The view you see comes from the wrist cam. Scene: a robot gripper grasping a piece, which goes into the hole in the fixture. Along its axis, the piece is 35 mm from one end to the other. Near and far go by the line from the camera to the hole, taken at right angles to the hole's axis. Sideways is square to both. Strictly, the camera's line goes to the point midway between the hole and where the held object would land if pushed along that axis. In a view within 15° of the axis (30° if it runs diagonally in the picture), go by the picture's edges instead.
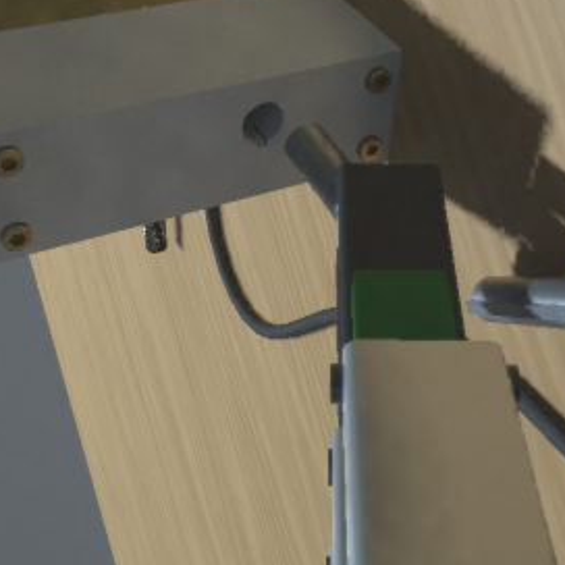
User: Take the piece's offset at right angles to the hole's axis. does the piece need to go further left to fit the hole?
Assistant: yes

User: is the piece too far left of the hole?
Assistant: no

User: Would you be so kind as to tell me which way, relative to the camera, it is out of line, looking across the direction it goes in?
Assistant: Away from the camera

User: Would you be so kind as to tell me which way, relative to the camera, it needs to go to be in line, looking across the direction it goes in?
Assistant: Toward the camera

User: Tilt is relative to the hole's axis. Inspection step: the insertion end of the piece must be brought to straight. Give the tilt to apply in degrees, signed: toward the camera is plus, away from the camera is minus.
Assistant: -5°

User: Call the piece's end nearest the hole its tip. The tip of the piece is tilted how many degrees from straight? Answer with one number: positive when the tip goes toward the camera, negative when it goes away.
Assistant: +5°

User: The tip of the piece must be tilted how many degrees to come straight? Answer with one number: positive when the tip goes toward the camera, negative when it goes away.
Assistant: -5°

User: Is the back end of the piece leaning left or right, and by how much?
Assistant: Left, 3°
